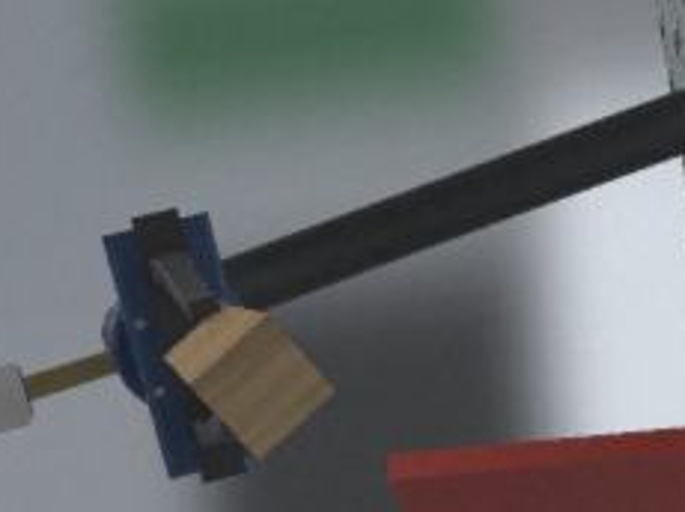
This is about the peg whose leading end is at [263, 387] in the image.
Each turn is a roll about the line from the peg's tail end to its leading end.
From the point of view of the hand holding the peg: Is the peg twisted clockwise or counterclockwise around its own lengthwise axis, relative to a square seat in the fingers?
Clockwise
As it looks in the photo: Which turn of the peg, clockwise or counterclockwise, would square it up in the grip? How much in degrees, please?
Clockwise, 27°
